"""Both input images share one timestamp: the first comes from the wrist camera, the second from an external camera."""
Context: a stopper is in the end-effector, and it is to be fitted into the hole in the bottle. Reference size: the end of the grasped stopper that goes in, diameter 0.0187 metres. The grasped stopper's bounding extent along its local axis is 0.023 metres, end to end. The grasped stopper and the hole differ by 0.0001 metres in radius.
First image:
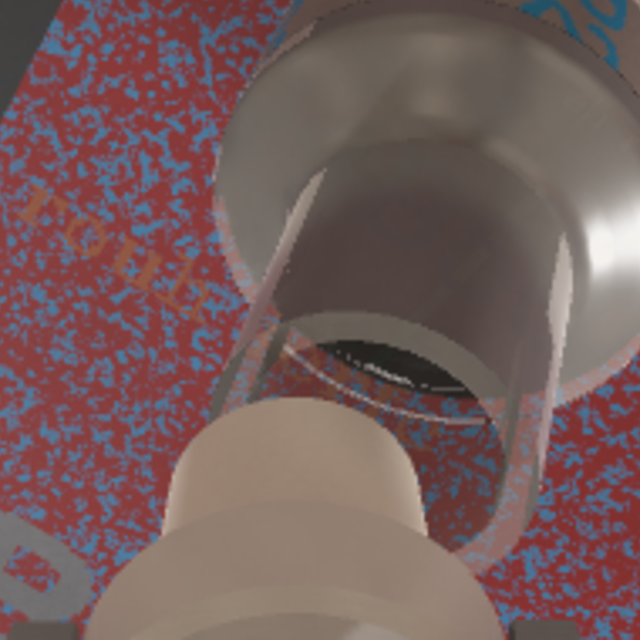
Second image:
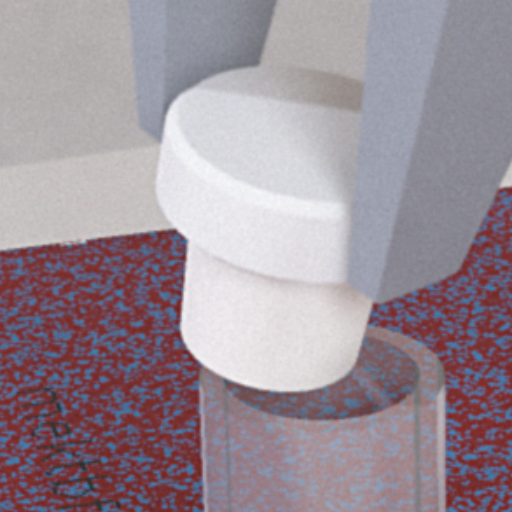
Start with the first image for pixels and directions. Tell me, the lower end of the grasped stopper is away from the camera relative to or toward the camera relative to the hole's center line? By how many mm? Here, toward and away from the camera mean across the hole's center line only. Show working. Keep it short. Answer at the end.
The first image: leading end at [294, 502], hole at [370, 455]
The second image: leading end at [269, 336], hole at [321, 374]
Let g be the gap along the axis, d the offset away from the first image's camera, and s the offset to the right in the first image
s ≈ -4.0 mm
In the first image it looks 4.5 mm out along the axis: 0.65 g + 0.76 d + 0.02 s = 4.5
In the second image it looks 3.6 mm out along the axis: 0.89 g - 0.22 d - 0.39 s = 3.6
Solving: g = 3.1 mm, d = 3.4 mm
=> Away, 3.4 mm
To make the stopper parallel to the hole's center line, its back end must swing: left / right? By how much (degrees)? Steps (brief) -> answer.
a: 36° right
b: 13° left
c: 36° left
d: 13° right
Leading end at [294, 502]
10 mm back along its center line: [294, 609]
If it were straight, that would be at [257, 609]
The difference has a component of 35.0 px right
At about 15.79 px/mm, that's 35.0 / 15.79 = 2.2 mm
Its back end leans asin(2.2 / 10) = 13° that way, so its leading end points left
=> b
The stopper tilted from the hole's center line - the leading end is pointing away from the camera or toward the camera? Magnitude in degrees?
Away, 5°
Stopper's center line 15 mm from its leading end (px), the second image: [293, 207]
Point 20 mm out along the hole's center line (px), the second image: [317, 182]
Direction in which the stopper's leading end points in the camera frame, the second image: [-0.11, 0.86, 0.50]
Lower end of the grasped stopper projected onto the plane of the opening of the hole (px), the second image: [270, 365]
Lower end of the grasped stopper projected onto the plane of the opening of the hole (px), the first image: [304, 472]
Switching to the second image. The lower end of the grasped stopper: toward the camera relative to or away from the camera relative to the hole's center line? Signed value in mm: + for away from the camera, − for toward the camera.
+1.9
